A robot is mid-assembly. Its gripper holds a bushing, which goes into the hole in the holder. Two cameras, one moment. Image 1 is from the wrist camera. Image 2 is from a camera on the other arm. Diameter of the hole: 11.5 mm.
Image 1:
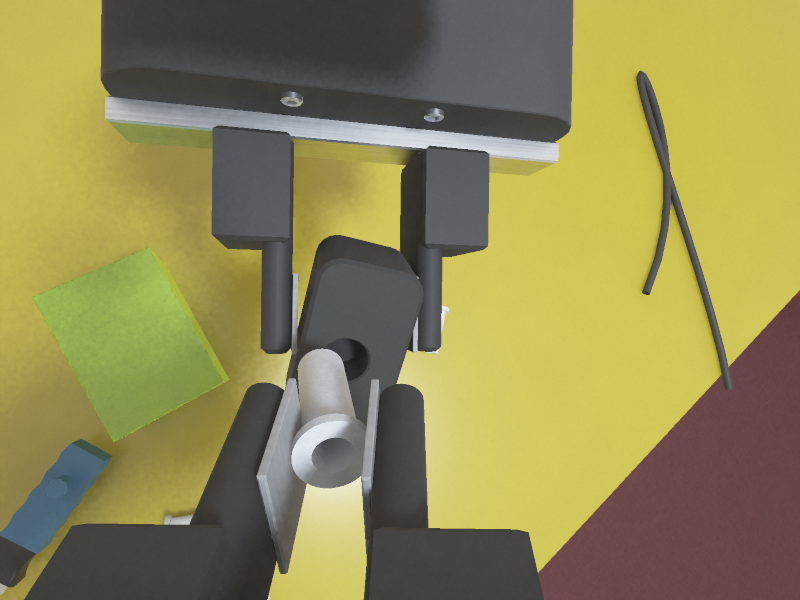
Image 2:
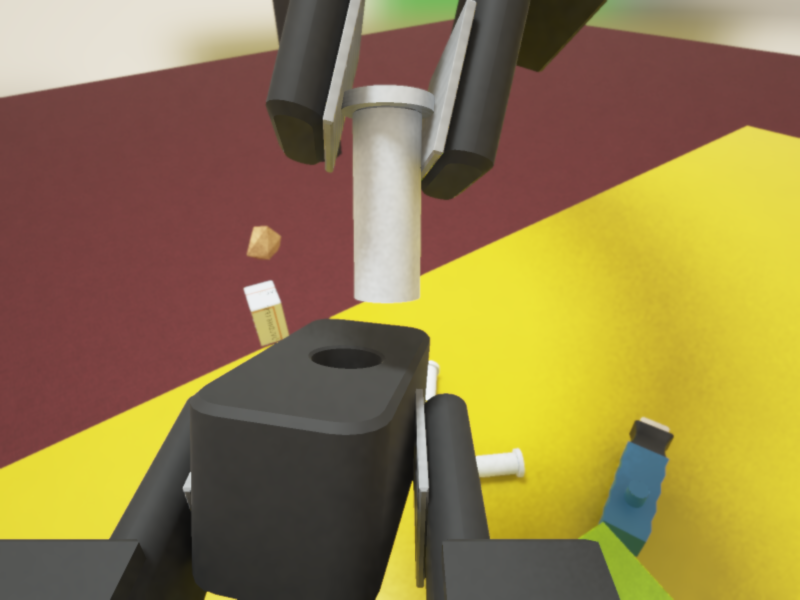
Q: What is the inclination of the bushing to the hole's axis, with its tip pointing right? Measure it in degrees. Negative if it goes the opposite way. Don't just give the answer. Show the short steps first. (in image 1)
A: Tip at (321, 369)
20 mm back along its center line: (329, 424)
If it were straight, that would be at (321, 423)
The difference has a component of 6.9 px right
At about 5.78 px/mm, that's 6.9 / 5.78 = 1.2 mm
Its back end leans asin(1.2 / 20) = 3° that way, so its tip points left
Final answer: -3

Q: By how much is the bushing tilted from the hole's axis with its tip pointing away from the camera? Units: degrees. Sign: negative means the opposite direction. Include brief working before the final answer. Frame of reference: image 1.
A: If it were straight, the bushing would be seen about 28° from end-on
It's seen about 30° from end-on
Its back end leans 30 - 28 = 2° away from the camera, so its tip points towards the camera
Final answer: -2

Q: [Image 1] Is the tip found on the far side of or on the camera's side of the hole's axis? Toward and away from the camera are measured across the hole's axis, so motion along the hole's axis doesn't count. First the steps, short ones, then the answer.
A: Image 1: tip at (321, 369), hole at (345, 361)
Image 2: tip at (387, 297), hole at (347, 356)
Let g be the gap along the axis, d the offset away from image 1's camera, and s the offset to the right in image 1
s ≈ -5.5 mm
In image 1 it looks 1.0 mm out along the axis: 0.46 g + 0.89 d + 0.05 s = 1.0
In image 2 it looks 9.0 mm out along the axis: 0.95 g + 0.3 d - 0.01 s = 9.0
Solving: g = 10.7 mm, d = -4.1 mm
Final answer: Camera's side
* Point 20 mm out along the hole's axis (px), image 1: (350, 407)
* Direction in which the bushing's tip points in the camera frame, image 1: [-0.22, -0.36, 0.91]
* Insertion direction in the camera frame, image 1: [-0.16, -0.34, 0.92]
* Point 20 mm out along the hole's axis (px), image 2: (353, 231)
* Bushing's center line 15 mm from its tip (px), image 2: (387, 194)
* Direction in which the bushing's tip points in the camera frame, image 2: [0.00, 0.99, 0.17]
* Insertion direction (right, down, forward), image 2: [-0.07, 0.98, 0.19]
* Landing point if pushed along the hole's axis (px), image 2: (382, 365)
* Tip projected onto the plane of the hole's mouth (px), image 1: (320, 347)
